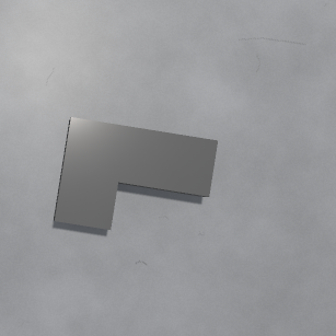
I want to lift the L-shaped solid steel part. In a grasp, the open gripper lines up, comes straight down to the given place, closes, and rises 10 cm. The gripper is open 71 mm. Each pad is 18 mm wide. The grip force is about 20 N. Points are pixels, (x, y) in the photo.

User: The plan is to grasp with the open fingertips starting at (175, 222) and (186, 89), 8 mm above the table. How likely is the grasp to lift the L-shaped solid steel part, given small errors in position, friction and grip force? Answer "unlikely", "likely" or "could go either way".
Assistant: likely
